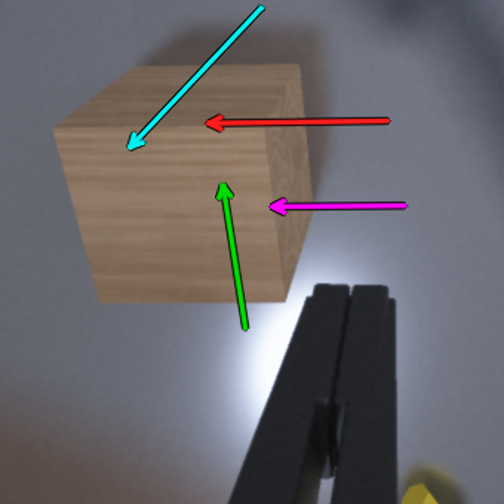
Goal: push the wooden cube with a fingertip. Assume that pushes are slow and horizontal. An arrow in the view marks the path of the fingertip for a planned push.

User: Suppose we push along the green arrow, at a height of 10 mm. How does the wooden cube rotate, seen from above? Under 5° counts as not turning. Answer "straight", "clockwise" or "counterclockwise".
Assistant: straight
